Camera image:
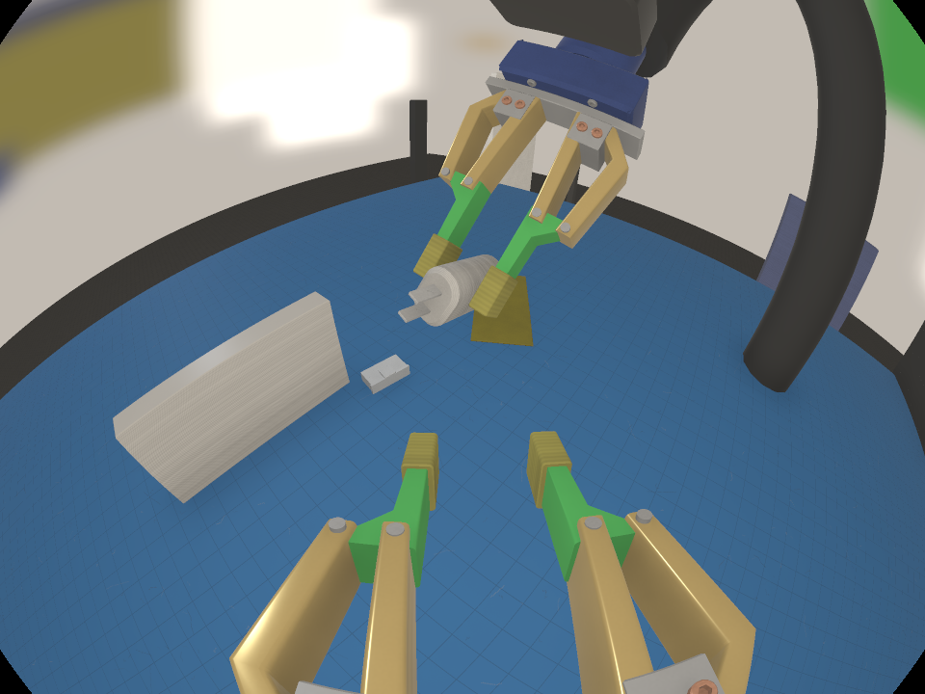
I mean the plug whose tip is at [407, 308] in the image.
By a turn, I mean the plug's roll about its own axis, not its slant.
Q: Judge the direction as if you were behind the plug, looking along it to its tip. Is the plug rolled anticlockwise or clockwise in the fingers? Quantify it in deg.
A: anticlockwise, 15°
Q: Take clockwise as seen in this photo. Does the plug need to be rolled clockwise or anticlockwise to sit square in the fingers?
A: anticlockwise
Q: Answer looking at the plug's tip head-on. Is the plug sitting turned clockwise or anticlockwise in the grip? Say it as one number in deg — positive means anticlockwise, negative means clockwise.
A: -15
